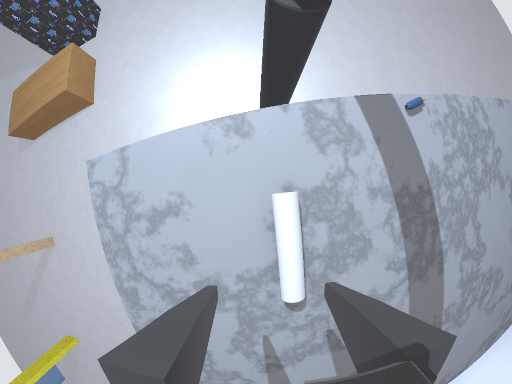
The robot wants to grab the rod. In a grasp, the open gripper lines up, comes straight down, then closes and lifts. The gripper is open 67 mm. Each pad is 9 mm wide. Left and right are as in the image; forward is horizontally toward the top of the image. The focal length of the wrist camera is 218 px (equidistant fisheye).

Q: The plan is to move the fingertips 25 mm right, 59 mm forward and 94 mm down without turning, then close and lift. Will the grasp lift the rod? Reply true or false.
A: true

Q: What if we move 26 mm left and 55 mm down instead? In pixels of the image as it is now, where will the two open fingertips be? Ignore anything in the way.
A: (198, 260) and (276, 261)

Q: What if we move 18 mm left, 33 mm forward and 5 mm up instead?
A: (182, 242) and (301, 243)

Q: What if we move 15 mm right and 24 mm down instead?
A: (243, 277) and (333, 273)

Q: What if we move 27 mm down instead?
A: (223, 275) and (314, 273)

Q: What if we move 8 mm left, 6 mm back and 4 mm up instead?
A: (205, 302) and (313, 300)

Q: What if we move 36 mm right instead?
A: (276, 292) and (373, 282)

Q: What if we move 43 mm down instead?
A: (226, 267) and (309, 265)

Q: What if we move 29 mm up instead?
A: (208, 318) and (340, 313)
